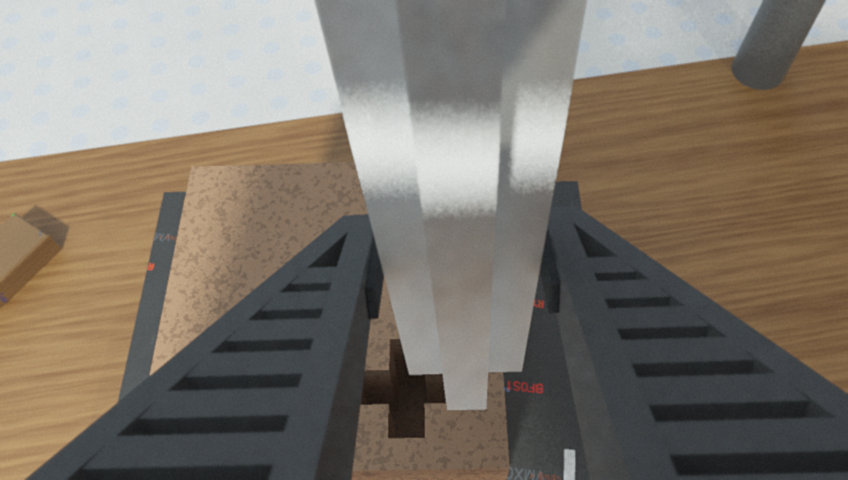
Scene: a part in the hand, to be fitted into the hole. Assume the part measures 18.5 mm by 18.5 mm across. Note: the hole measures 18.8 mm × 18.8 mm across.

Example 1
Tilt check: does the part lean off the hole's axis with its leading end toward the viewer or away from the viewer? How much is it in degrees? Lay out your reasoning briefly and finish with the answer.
If it were straight, the part would be seen about 21° from end-on
It's seen about 20° from end-on
Its back end leans 21 - 20 = 1° toward the viewer, so its leading end points away from the viewer
Answer: Away, 1 degree
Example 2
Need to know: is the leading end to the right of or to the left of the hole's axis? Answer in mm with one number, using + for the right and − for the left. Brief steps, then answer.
Leading end at [464, 357], hole at [406, 386]
Gap along the axis ≈ 11.5 mm
Pushed straight in, it lands at [463, 380]
Its miss has a component of 57.6 px to the right
Scale that way ≈ 5.48 px/mm
Offset = 57.6 / 5.48 = 10.5 mm
Answer: 10.5
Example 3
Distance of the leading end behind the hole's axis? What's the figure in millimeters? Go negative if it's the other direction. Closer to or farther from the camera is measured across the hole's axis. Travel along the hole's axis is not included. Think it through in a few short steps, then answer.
Leading end at [464, 357], hole at [406, 386]
Gap along the axis ≈ 11.5 mm
Pushed straight in, it lands at [463, 380]
Its miss has a component of 1.9 px away from the viewer
Scale that way ≈ 5.29 px/mm
Offset = 1.9 / 5.29 = 0.4 mm
Answer: 0.4
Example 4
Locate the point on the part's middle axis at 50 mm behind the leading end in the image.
[458, 197]
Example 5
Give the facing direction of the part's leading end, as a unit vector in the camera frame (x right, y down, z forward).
[0.06, 0.49, 0.87]
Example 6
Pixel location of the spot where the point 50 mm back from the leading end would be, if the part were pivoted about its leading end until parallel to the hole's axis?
[470, 187]
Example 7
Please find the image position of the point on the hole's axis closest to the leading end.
[402, 363]
